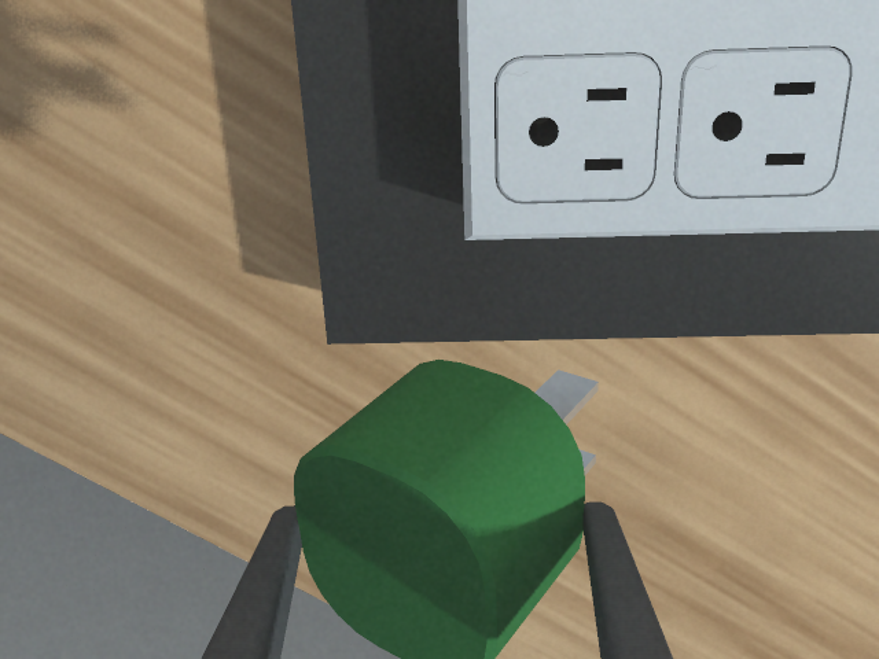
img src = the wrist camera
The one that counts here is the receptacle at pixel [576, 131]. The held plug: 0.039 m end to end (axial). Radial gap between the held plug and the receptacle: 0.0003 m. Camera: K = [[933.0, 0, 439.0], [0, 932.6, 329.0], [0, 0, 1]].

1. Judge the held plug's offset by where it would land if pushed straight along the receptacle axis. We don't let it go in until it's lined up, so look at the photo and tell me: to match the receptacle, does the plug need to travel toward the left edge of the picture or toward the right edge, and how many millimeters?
Toward the right edge, 14.3 mm

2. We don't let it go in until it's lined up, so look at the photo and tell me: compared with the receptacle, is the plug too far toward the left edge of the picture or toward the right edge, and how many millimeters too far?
Toward the left edge, 14.3 mm

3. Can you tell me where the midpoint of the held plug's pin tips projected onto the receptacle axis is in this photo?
(612, 227)

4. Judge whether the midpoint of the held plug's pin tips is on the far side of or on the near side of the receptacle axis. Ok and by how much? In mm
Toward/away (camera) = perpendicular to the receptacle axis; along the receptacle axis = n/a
far side, 25.1 mm

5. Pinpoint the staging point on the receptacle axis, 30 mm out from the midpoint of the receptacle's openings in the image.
(596, 183)

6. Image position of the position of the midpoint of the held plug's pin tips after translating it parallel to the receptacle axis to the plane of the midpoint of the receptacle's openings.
(529, 273)

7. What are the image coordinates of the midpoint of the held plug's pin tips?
(547, 405)
